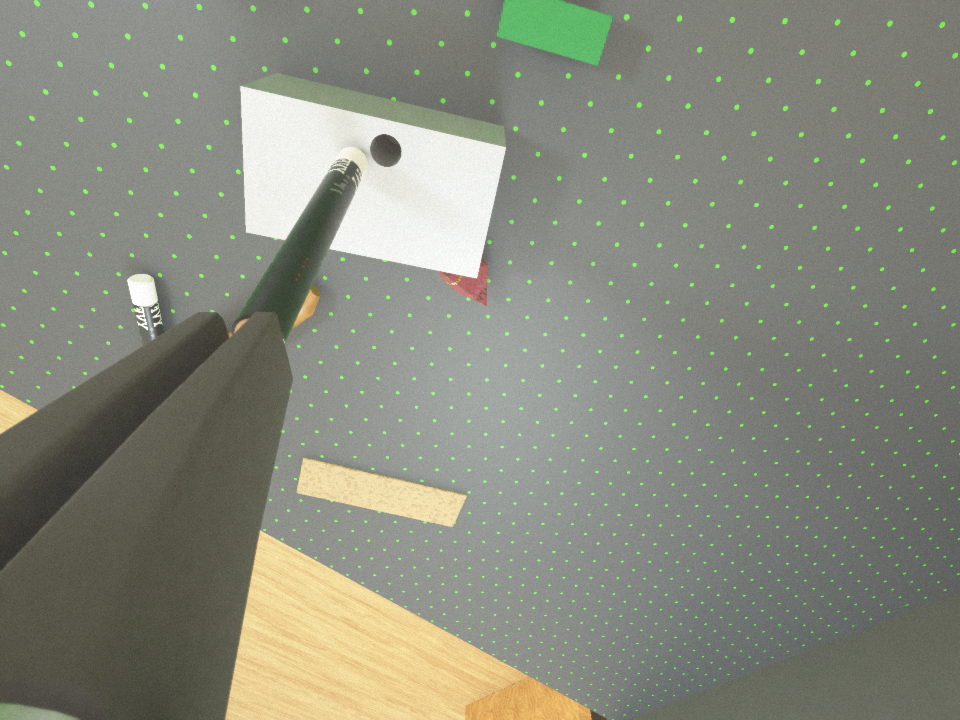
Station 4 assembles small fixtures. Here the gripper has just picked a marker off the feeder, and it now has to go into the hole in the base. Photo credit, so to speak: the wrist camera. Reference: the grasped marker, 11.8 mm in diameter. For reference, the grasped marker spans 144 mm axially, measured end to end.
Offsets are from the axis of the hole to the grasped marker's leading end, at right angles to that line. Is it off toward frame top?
No
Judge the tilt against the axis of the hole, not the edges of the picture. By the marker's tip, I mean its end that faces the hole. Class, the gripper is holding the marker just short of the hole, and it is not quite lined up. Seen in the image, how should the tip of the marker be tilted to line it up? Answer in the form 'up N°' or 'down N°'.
down 5°
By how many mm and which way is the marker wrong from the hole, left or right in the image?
13.1 mm left
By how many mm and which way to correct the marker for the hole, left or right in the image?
13.1 mm right
